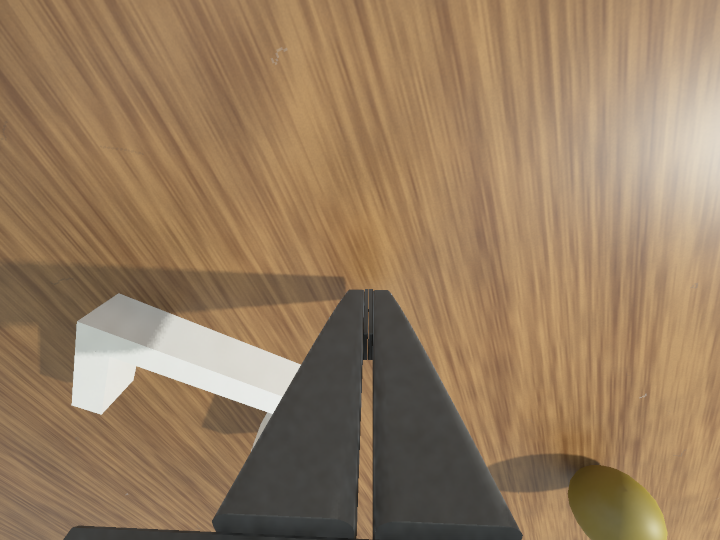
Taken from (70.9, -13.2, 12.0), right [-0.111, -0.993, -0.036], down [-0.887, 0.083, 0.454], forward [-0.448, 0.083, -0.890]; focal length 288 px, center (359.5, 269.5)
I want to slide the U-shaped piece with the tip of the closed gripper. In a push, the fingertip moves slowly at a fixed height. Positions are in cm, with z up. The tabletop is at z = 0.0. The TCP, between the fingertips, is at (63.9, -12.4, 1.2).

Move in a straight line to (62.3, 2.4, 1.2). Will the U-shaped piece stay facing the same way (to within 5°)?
No

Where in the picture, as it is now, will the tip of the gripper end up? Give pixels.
(84, 347)

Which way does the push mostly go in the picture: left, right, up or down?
left

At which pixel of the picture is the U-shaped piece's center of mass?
(204, 377)

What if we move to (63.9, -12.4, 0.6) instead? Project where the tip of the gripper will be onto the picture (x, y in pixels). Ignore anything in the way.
(368, 294)

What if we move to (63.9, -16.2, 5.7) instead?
(494, 374)

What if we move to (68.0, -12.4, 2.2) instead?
(357, 218)

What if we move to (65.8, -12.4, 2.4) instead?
(363, 276)
